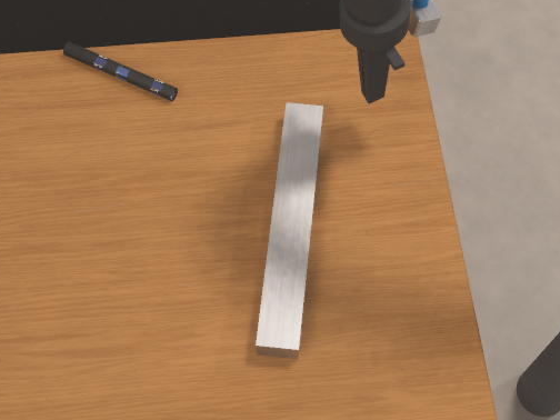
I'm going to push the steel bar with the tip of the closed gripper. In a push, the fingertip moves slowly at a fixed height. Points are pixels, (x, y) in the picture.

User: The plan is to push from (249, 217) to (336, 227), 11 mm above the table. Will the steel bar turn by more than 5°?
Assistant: Yes.
